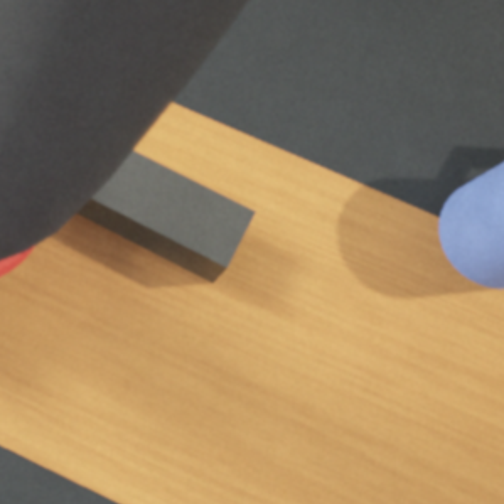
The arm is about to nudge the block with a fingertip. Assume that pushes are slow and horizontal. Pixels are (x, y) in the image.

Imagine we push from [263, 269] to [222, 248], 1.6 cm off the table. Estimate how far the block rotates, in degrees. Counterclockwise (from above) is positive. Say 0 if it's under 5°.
0
